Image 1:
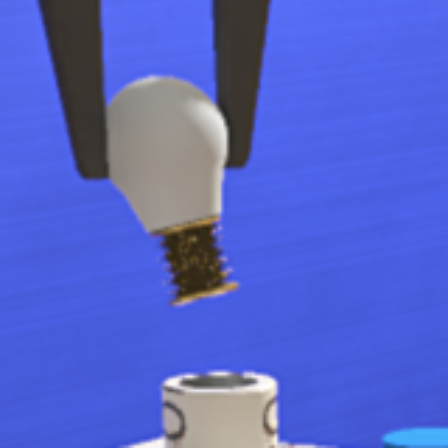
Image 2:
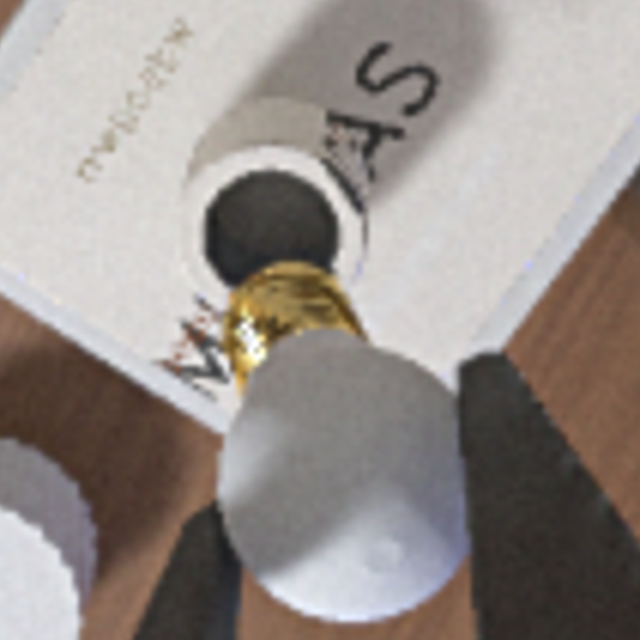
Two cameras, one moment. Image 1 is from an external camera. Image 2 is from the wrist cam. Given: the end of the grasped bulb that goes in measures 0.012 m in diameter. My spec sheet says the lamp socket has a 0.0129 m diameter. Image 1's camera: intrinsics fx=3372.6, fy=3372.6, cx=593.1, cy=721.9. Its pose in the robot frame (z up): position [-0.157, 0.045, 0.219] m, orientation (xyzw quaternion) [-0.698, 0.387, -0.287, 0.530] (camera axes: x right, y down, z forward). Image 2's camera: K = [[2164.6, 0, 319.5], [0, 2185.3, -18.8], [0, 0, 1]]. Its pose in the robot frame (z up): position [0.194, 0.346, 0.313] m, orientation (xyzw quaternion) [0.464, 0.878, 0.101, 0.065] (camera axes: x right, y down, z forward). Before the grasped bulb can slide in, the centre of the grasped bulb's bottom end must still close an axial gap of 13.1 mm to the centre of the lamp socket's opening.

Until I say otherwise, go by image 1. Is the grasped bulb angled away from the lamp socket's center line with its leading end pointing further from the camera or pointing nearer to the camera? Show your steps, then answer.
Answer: If it were straight, the grasped bulb would be seen about 81° from end-on
It's seen about 89° from end-on
Its back end leans 89 - 81 = 8° further from the camera, so its leading end points nearer to the camera
Final answer: nearer
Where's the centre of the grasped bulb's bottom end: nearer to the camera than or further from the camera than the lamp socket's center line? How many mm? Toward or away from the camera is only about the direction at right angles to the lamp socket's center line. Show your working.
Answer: Image 1: leading end at [204, 297], lamp socket at [218, 382]
Image 2: leading end at [286, 323], lamp socket at [270, 236]
Let g be the gap along the axis, d the offset away from image 1's camera, and s the offset to the right in image 1
s ≈ -1.6 mm
In image 1 it looks 13.4 mm out along the axis: 0.98 g + 0.17 d = 13.4
In image 2 it looks 7.2 mm out along the axis: 0.35 g + 0.92 d + 0.19 s = 7.2
Solving: g = 13.1 mm, d = 3.2 mm
Final answer: further, 3.2 mm
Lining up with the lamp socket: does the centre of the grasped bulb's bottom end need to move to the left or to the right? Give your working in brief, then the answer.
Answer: Leading end at [204, 297], lamp socket at [218, 382]
Gap along the axis ≈ 13.1 mm
Pushed straight in, it lands at [207, 379]
Its miss has a component of 10.4 px to the left
Scale that way ≈ 6.35 px/mm
Offset = 10.4 / 6.35 = 1.6 mm
Final answer: right
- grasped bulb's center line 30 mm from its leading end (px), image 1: [153, 109]
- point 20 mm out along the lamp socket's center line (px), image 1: [213, 255]
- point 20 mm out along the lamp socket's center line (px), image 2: [260, 321]
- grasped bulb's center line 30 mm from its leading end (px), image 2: [367, 518]
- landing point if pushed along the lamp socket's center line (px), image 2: [291, 267]
